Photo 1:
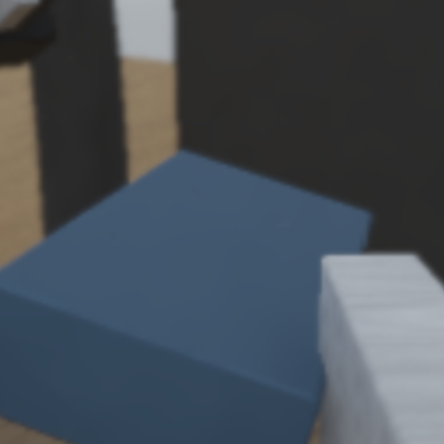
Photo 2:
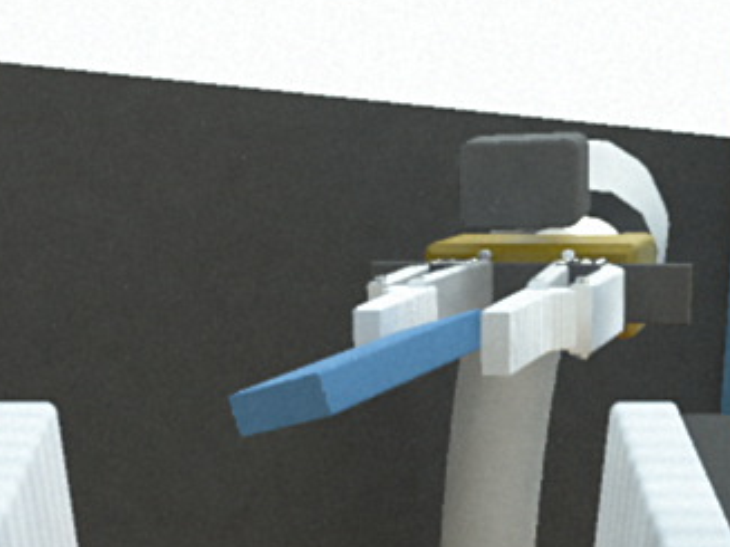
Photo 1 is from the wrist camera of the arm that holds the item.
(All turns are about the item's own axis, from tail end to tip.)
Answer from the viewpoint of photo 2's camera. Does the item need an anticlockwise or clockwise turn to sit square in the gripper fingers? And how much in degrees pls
17° clockwise

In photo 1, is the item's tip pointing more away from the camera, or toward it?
away
